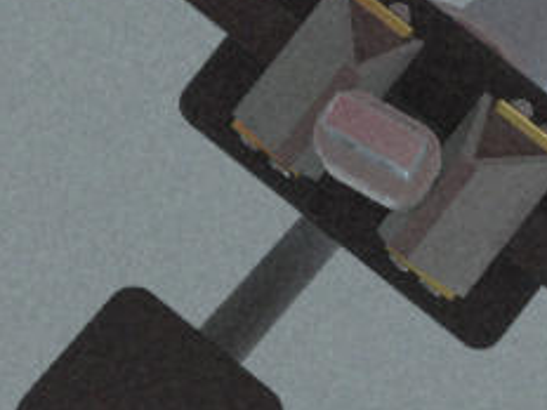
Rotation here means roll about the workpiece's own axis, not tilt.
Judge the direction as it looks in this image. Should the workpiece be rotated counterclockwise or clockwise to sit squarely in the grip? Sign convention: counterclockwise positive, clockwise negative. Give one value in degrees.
-9
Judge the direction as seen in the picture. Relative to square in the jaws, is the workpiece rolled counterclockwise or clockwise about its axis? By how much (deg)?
counterclockwise, 9 deg
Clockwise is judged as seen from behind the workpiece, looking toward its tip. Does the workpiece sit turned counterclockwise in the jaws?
no
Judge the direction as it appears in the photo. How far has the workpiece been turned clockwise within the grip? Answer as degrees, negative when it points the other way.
-9
